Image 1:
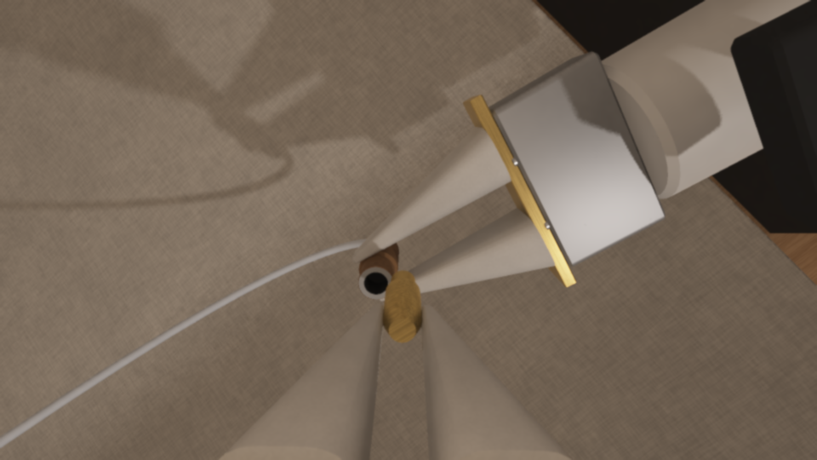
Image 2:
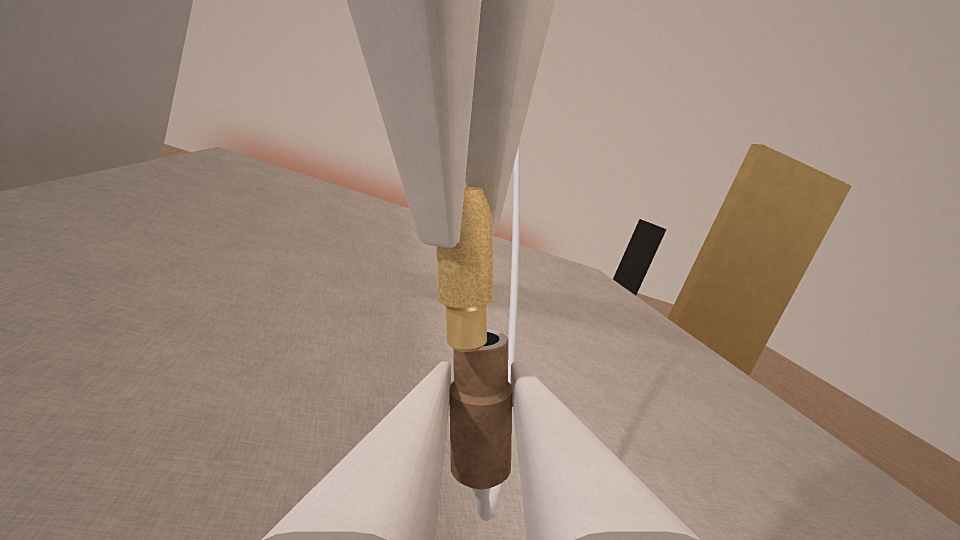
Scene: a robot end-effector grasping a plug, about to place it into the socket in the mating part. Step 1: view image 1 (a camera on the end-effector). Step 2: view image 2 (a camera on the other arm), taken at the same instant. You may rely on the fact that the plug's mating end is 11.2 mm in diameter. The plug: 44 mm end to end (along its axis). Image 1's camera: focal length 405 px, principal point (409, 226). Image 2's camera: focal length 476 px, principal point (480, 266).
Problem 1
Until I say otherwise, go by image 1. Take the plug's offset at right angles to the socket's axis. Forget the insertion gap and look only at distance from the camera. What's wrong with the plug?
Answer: Too close to the camera.
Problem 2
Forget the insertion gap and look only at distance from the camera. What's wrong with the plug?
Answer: Too close to the camera.
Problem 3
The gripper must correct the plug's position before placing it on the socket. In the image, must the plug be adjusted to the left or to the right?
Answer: To the left
